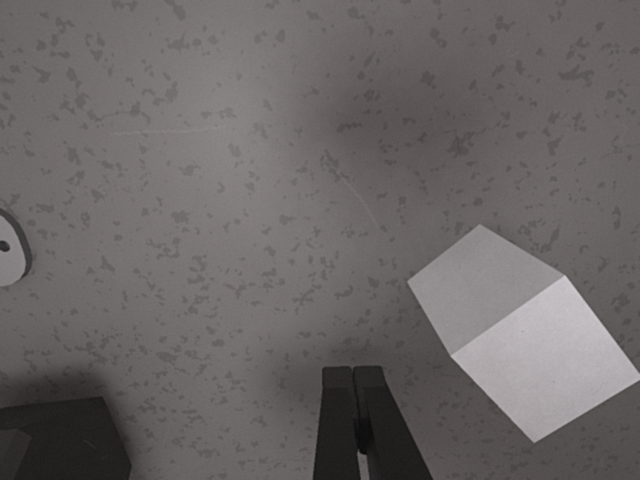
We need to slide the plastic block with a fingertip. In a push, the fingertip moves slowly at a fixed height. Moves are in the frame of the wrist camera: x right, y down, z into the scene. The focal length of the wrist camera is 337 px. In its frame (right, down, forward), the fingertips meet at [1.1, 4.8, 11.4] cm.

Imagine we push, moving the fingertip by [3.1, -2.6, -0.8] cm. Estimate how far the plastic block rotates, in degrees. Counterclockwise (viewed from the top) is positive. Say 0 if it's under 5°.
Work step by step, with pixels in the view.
The push goes from [351, 383] to [455, 312].
In the view, it goes mostly right.
The center of mass is at [503, 321]. Projected to the push's height, it's at [493, 310].
The push's line passes above the center of mass.
Pushing right, above the center of mass, turns it clockwise.
Answer: -32

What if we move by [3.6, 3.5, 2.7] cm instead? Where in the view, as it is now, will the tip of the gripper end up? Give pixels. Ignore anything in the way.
[431, 440]

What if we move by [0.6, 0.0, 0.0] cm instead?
[369, 383]

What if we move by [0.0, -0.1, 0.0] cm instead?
[351, 379]

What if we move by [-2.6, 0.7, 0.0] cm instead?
[275, 402]

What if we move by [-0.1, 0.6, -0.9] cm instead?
[351, 415]
